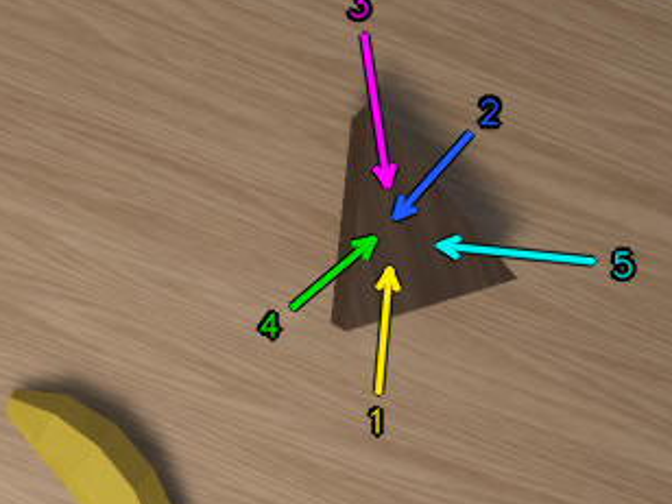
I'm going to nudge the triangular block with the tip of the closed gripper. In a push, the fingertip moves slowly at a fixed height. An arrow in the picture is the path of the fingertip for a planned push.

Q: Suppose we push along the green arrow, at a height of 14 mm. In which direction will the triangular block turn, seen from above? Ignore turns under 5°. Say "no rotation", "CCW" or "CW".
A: no rotation
